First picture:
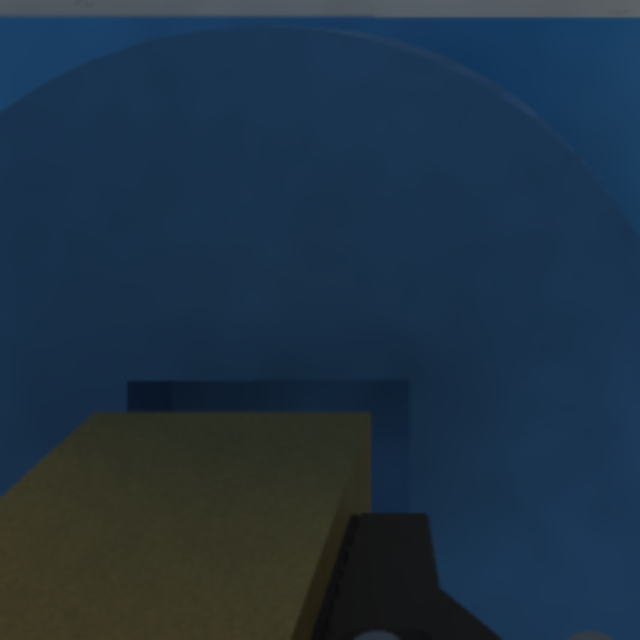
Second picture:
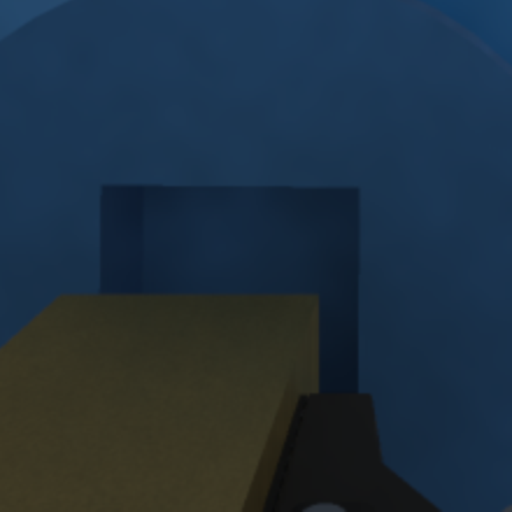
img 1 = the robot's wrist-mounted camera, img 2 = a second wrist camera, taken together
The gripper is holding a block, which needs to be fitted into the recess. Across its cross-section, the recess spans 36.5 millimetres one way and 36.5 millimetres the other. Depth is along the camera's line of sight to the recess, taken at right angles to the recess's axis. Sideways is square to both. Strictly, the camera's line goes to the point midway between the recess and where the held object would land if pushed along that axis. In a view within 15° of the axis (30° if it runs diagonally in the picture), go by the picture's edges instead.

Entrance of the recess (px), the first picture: (269, 518)
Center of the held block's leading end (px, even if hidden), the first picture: (236, 544)
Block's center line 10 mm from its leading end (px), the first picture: (197, 617)
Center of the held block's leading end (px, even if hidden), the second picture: (192, 418)
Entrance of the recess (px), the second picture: (228, 317)
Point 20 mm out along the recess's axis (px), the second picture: (164, 416)
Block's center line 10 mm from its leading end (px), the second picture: (156, 486)
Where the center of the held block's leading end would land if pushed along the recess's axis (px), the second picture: (227, 358)
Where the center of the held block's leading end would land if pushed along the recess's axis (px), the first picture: (269, 476)
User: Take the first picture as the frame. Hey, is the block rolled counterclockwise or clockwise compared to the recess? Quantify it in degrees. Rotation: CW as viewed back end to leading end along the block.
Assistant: 0 deg
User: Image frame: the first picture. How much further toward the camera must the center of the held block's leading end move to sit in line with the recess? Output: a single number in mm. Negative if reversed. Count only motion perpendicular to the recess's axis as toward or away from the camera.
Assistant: -5
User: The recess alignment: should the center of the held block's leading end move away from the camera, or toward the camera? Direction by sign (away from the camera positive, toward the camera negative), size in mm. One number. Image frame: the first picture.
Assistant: 5
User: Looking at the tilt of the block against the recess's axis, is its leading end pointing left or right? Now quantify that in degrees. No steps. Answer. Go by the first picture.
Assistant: Right, 1 deg
